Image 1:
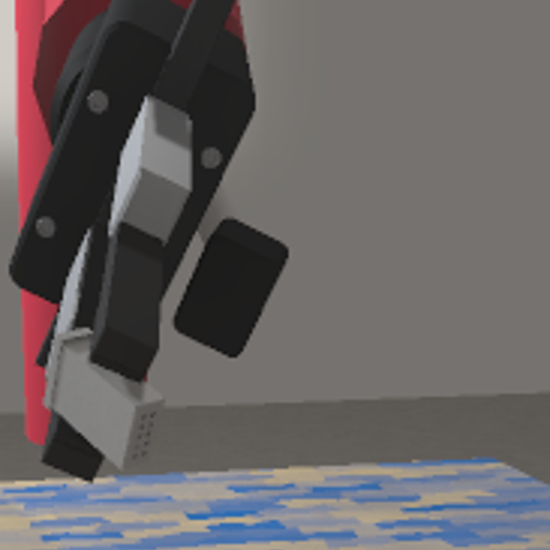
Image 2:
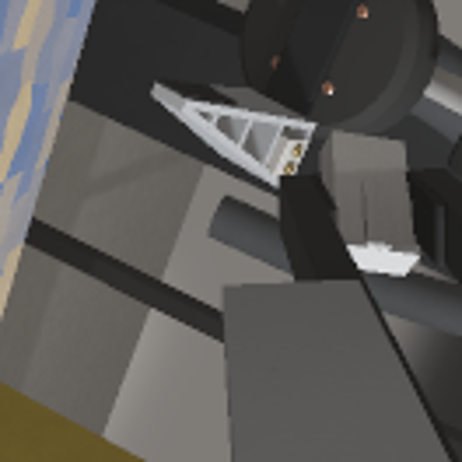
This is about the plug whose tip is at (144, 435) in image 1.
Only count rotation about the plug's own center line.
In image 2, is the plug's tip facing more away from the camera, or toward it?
away

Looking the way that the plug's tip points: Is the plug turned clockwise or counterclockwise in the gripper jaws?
clockwise

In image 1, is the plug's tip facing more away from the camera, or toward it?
toward

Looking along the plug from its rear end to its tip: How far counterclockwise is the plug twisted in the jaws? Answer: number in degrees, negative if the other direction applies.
-14

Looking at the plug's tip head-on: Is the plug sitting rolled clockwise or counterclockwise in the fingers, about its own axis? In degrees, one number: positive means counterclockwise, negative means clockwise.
+14

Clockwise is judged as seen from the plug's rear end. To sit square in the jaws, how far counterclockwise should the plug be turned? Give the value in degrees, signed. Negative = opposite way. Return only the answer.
+14
